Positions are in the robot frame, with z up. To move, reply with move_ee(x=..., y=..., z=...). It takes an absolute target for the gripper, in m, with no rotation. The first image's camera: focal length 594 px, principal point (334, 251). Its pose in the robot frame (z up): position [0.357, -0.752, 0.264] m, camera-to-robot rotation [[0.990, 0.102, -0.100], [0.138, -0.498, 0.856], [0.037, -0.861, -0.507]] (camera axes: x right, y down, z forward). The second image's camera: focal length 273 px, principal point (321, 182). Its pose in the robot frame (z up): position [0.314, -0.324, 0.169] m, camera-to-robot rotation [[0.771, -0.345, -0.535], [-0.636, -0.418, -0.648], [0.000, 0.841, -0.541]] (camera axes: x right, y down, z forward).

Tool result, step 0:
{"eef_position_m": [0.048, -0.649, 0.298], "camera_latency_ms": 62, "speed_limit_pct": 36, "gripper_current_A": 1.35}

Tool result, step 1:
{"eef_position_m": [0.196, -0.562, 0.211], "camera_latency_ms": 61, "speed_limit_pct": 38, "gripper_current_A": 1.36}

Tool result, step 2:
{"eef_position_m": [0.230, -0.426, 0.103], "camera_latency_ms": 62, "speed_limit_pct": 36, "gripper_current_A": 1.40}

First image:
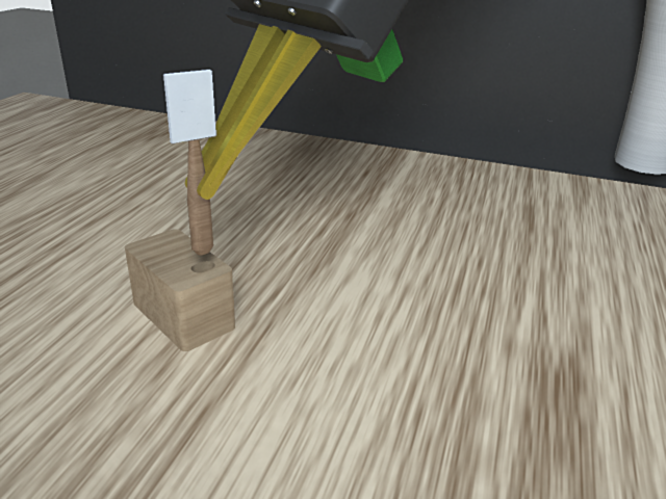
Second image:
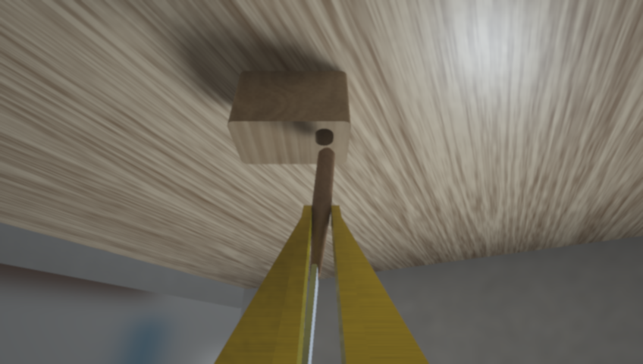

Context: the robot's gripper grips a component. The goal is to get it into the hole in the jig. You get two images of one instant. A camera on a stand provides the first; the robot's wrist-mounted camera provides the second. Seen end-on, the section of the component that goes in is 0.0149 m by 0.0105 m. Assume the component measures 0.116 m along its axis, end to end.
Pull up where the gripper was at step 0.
[0.048, -0.649, 0.298]
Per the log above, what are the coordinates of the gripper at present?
[0.230, -0.426, 0.103]
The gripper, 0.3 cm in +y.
move_ee(x=0.230, y=-0.423, z=0.103)
